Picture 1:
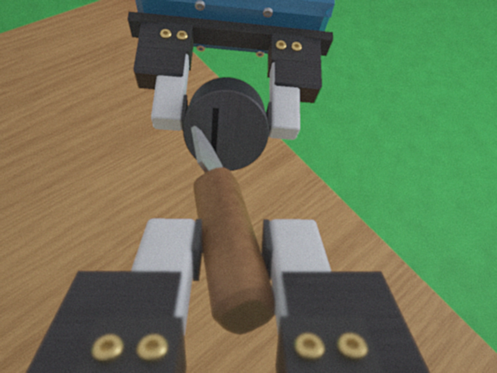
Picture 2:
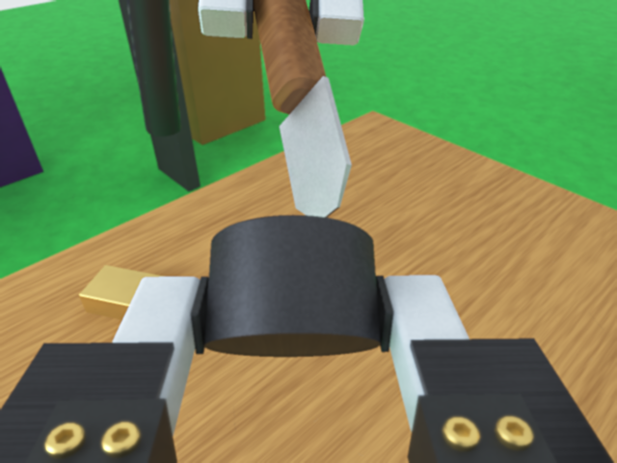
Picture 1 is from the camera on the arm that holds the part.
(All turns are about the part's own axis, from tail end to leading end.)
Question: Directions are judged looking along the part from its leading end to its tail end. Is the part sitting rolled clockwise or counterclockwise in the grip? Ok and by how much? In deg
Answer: Clockwise, 29.1°
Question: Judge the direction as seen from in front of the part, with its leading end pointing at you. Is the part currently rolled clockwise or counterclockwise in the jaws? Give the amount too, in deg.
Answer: Clockwise, 29.1°
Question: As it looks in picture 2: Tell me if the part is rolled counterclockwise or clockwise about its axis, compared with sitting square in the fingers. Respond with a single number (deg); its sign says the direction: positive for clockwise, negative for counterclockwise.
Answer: 29.1
